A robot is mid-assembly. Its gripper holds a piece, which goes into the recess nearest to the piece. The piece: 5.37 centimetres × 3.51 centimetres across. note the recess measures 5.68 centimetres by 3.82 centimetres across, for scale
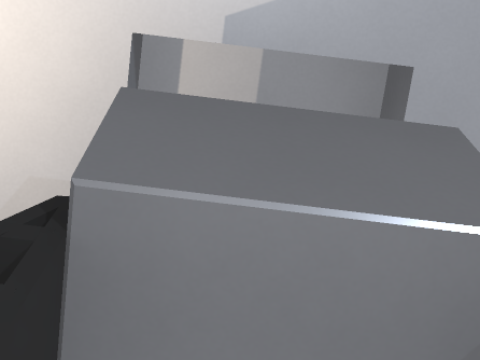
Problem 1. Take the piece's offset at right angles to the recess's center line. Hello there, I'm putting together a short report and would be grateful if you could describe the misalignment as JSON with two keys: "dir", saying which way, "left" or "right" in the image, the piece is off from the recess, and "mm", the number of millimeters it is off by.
{"dir": "right", "mm": 1}
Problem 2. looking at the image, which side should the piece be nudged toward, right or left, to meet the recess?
left
